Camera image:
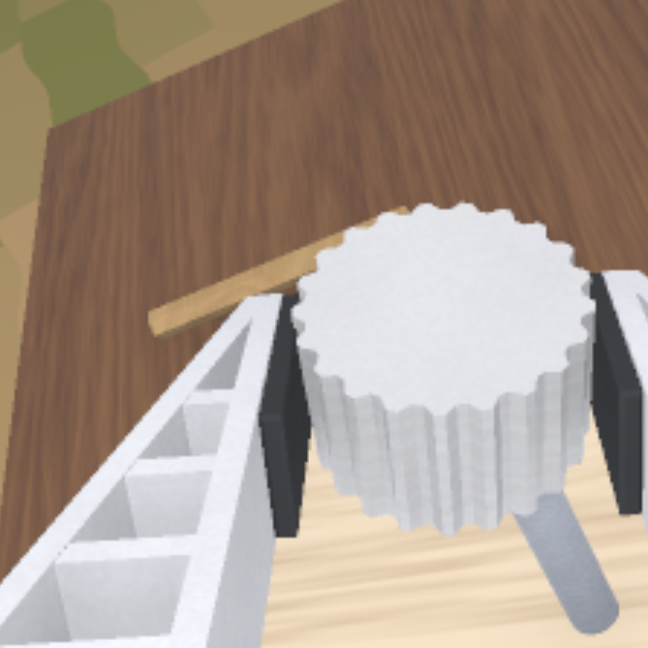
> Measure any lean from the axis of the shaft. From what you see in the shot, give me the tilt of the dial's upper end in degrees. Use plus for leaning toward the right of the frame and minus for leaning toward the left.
16.1°
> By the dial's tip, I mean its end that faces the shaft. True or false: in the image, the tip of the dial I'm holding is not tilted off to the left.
False
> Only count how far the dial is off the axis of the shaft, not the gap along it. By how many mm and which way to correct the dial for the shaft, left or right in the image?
5.1 mm right
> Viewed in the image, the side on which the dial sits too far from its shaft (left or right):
Left
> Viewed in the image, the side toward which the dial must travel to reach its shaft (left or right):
Right
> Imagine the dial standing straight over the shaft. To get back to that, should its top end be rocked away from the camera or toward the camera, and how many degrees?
Away from the camera, 8.2 degrees.
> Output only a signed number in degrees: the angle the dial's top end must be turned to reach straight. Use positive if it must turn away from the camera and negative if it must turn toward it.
8.2
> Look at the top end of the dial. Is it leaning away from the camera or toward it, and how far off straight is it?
Toward the camera, 8.2 degrees
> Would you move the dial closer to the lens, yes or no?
No
